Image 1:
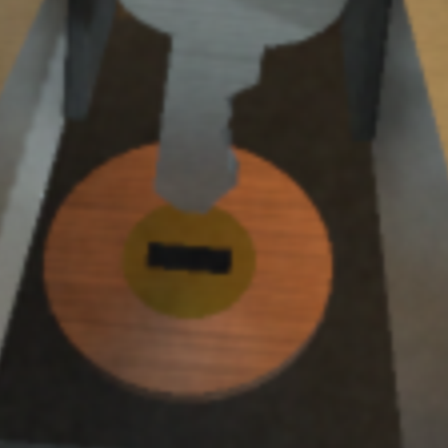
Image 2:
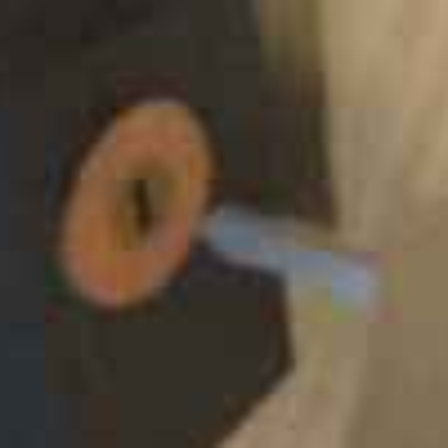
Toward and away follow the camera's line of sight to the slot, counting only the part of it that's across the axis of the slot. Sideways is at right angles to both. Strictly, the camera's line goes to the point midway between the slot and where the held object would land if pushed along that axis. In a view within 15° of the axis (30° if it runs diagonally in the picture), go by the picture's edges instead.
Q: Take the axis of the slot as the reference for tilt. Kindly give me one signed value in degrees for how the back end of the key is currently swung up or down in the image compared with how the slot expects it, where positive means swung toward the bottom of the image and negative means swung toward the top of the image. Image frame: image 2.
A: +2.6°
